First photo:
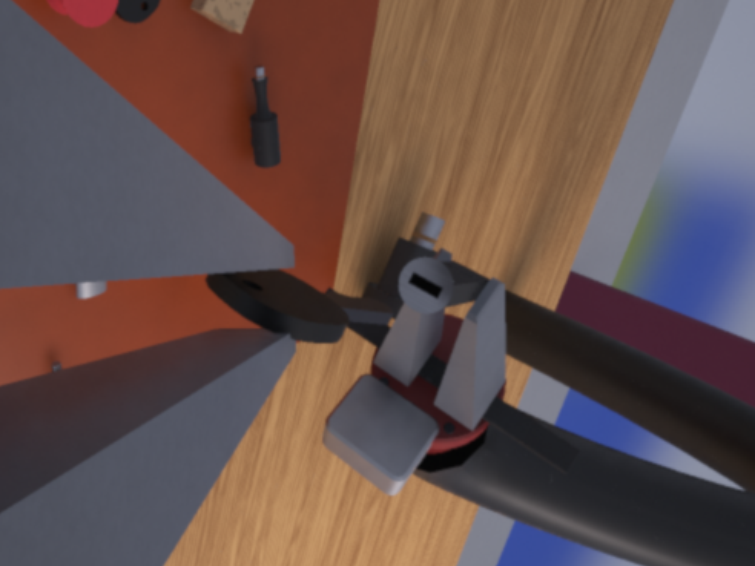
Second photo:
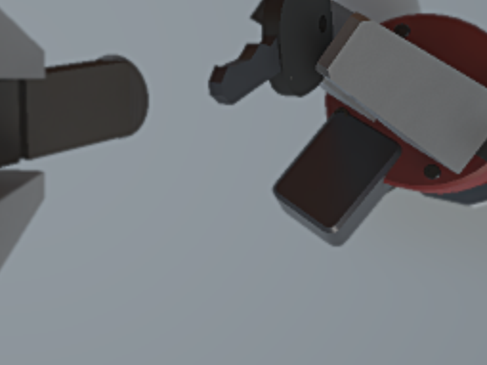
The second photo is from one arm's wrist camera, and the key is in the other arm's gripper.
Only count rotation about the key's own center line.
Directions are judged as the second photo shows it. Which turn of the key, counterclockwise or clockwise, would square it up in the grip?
Clockwise

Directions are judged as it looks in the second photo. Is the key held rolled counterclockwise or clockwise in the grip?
Counterclockwise

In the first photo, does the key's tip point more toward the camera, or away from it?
Away

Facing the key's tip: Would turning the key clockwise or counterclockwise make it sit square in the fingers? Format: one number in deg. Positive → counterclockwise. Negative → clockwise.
-27
